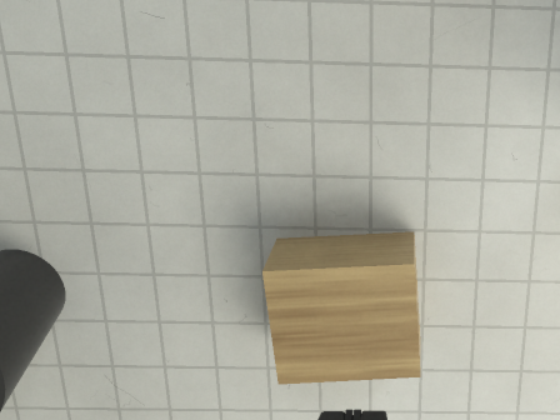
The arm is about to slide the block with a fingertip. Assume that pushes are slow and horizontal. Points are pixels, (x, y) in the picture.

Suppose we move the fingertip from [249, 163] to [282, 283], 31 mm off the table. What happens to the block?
It slides, and turns counterclockwise by about 10° (seen from above).
